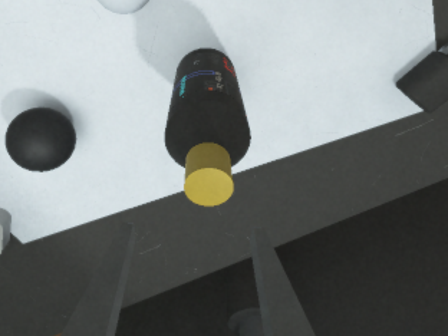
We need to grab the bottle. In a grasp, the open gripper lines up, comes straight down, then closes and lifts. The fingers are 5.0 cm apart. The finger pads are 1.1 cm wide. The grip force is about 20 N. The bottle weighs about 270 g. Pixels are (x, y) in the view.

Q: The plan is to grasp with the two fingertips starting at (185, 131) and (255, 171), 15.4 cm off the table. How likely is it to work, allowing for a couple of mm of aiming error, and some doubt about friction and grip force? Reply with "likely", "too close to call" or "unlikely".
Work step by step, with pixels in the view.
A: Way in: clear.
The fingers overlap it by 1.4 cm from their tips.
They meet a corner or a slope.
That's too steep for friction to hold.
Answer: unlikely
